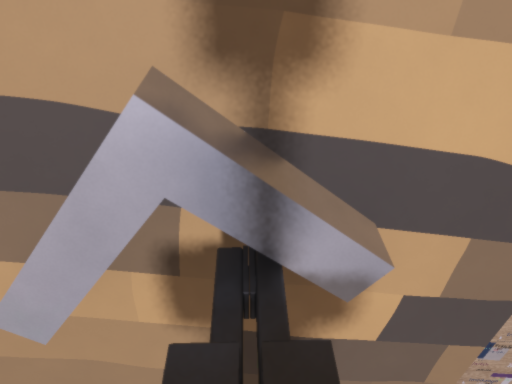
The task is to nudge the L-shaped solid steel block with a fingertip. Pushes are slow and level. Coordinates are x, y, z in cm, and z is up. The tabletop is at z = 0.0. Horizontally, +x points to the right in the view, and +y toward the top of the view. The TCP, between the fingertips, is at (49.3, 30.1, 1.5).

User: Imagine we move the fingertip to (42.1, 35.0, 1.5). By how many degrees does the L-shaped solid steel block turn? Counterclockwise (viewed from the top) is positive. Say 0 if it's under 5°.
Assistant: 0

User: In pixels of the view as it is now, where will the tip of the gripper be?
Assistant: (29, 153)

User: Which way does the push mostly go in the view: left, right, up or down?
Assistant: left

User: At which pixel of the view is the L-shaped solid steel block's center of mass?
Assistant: (170, 219)

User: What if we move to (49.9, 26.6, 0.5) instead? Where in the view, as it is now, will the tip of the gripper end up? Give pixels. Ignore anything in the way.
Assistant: (261, 296)

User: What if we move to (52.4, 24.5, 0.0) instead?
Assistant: (307, 314)
